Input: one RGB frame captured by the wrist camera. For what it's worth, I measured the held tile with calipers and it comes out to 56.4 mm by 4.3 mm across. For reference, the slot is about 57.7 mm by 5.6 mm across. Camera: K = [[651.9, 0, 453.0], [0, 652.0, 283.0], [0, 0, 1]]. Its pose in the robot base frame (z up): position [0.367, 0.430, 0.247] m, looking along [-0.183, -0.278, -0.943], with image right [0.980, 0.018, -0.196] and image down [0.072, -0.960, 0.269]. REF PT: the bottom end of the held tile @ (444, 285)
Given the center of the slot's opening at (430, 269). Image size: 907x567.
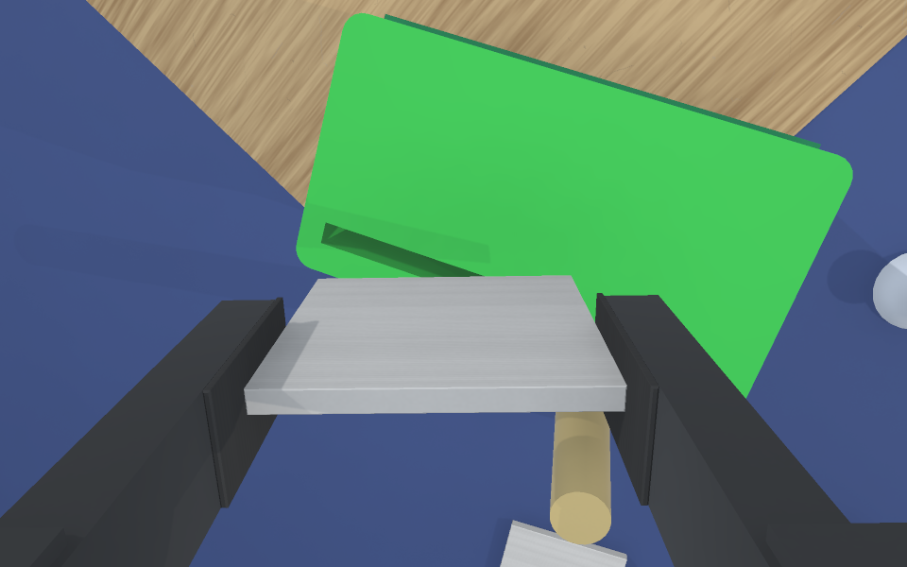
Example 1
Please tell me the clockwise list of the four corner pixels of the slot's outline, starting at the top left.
(325, 222), (545, 296), (538, 317), (320, 242)
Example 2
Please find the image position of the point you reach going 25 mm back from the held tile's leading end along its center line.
(440, 328)
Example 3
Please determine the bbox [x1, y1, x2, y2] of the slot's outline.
[320, 222, 545, 317]
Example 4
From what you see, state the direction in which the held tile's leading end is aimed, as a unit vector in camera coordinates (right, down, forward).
[0.01, -0.32, 0.95]
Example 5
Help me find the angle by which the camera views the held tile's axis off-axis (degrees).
18.9°
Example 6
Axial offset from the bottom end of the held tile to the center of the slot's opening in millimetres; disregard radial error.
14.2 mm
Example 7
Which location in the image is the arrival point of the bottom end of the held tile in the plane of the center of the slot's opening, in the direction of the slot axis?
(456, 269)
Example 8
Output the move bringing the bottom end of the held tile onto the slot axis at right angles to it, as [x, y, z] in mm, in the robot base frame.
[-6.5, -0.3, 0.0]
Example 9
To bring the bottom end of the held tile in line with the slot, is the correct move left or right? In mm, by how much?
left, 6.5 mm
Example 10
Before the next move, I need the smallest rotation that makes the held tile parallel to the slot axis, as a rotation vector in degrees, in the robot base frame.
[-3, -11, 0]
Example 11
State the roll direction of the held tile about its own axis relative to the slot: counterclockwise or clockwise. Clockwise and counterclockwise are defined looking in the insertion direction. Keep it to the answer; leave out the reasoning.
counterclockwise
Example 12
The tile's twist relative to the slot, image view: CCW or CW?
CCW
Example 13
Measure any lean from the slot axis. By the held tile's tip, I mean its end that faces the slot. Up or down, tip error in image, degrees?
Up 2.7°
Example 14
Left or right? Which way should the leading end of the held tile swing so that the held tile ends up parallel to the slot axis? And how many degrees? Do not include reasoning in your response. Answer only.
right, 10.5°
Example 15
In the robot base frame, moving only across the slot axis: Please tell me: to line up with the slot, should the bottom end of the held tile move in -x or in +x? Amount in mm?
-x, 6.5 mm
